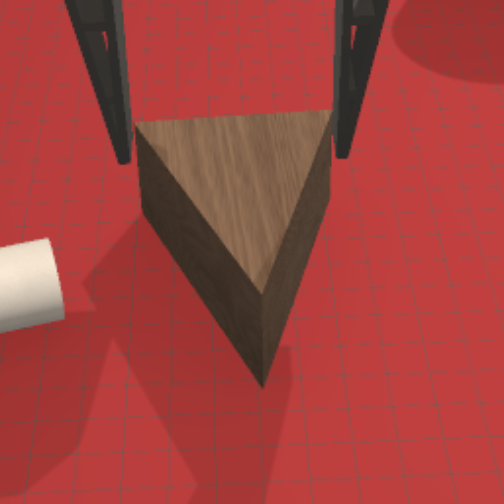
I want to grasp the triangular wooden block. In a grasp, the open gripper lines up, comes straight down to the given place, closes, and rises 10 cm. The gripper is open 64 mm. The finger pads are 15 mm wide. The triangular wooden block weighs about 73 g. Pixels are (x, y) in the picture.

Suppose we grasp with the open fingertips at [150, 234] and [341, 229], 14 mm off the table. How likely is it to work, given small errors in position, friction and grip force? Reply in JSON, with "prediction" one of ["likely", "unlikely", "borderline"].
{"prediction": "likely"}
